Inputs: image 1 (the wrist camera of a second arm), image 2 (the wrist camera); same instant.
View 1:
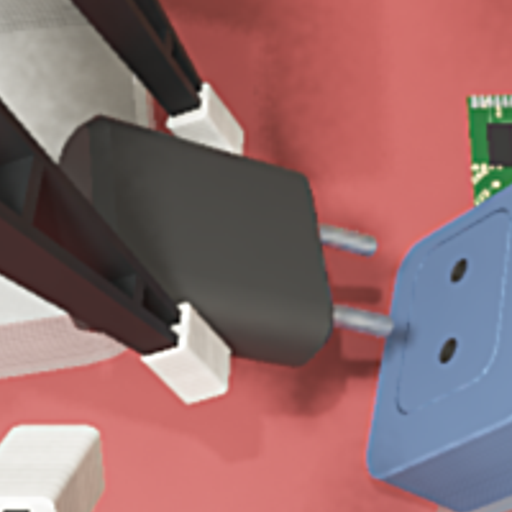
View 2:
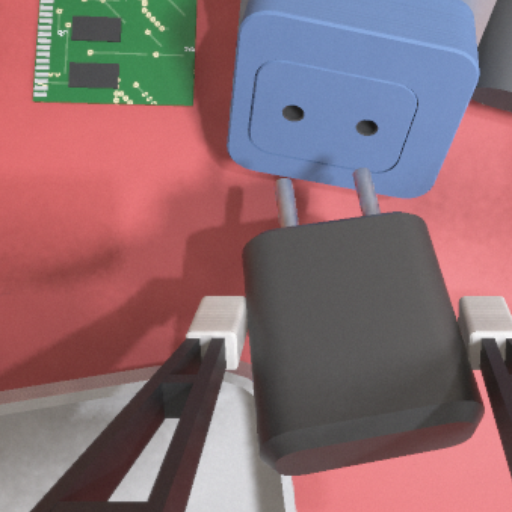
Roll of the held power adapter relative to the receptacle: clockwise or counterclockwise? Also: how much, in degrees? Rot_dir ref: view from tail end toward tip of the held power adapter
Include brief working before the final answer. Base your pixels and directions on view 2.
Across its tip, its midline runs from (274, 183) to (369, 171)
Matched to the receptacle, that would run from (274, 177) to (368, 177)
So it's rolled about 11° counterclockwise
Final answer: Counterclockwise, 11 deg
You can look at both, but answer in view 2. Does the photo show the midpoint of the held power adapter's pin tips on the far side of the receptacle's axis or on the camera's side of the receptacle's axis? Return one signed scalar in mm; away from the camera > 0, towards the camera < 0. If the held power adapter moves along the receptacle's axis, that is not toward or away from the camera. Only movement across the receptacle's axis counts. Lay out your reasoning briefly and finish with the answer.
View 2: tip at (322, 177), receptacle at (330, 120)
View 1: tip at (379, 286), receptacle at (453, 309)
Let g be the gap along the axis, d the offset away from view 2's camera, and s the offset to the right in view 2
s ≈ 0.0 mm
In view 2 it looks 13.7 mm out along the axis: 0.68 g + 0.73 d = 13.7
In view 1 it looks 2.5 mm across the axis (down is positive): 0.64 d + 0.77 s = 2.5
Solving: g = 16.0 mm, d = 3.9 mm
Final answer: +3.9
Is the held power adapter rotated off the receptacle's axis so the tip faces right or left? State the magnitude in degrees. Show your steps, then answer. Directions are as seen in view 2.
Tip at (322, 177)
50 mm back along its center line: (361, 370)
If it were straight, that would be at (295, 370)
The difference has a component of 65.6 px right
At about 5.24 px/mm, that's 65.6 / 5.24 = 12.5 mm
Its tail end leans asin(12.5 / 50) = 14° that way, so its tip points left
Final answer: Left, 14 deg
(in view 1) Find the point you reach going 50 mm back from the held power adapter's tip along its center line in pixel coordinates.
(155, 233)
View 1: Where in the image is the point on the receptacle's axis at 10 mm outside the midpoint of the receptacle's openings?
(415, 290)
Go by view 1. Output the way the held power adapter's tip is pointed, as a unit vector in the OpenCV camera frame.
[0.72, 0.26, 0.64]
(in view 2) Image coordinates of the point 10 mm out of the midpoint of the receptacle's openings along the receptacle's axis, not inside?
(326, 148)
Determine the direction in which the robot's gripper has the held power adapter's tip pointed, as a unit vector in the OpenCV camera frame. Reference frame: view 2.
[-0.18, -0.71, 0.68]
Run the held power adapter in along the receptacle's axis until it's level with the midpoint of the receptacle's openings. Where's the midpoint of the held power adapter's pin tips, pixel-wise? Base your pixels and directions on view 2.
(328, 132)
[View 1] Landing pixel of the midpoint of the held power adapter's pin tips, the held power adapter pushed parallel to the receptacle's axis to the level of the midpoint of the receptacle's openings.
(441, 317)
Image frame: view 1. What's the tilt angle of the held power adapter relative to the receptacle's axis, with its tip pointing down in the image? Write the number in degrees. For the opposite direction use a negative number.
-11
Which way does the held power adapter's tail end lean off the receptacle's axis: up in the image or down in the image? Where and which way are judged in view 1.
Down
